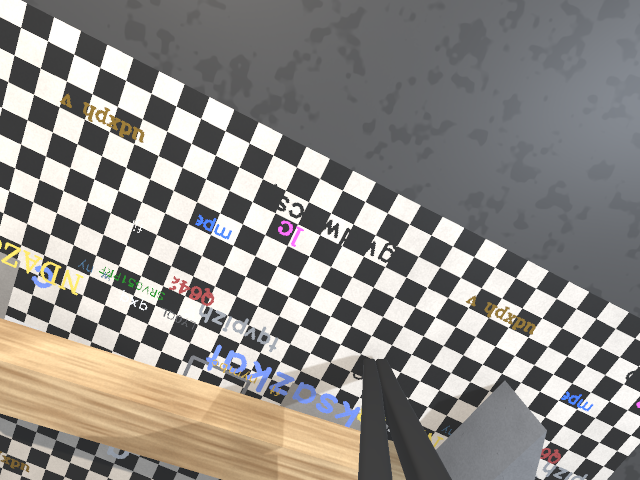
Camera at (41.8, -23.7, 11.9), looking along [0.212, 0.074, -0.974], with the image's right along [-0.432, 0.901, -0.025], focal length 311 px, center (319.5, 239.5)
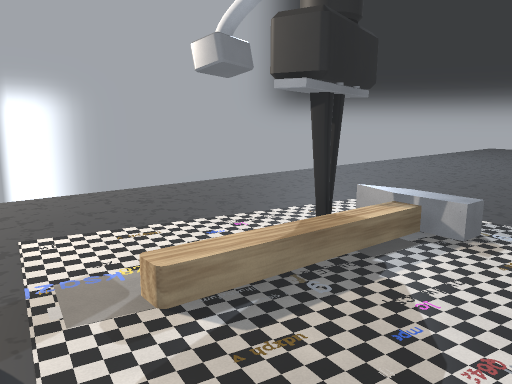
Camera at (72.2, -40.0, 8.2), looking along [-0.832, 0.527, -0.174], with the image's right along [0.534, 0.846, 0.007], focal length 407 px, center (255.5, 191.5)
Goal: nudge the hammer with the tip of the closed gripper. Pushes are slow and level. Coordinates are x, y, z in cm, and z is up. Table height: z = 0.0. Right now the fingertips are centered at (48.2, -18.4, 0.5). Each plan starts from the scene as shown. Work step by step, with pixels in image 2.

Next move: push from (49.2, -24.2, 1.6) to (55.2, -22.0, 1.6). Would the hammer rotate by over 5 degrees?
Center of mass: (409, 213)
Path: (270, 215) to (356, 231)
Looking along the push, its line passes 8.7 cm right of the center of mass.
Pushing on the right turns it counterclockwise.
Answer: Yes.

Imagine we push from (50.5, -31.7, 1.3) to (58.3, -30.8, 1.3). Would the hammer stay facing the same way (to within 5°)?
Center of mass: (409, 213)
Path: (176, 240) to (263, 282)
Looking along the push, its line passes 17.6 cm right of the center of mass.
Pushing on the right turns it counterclockwise.
Answer: No.

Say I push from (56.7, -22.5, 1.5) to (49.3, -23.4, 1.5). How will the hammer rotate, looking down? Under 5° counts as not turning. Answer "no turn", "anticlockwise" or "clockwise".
Center of mass: (409, 213)
Path: (369, 240) to (281, 216)
Looking along the push, its line passes 9.2 cm left of the center of mass.
Pushing on the left turns it clockwise.
Answer: clockwise
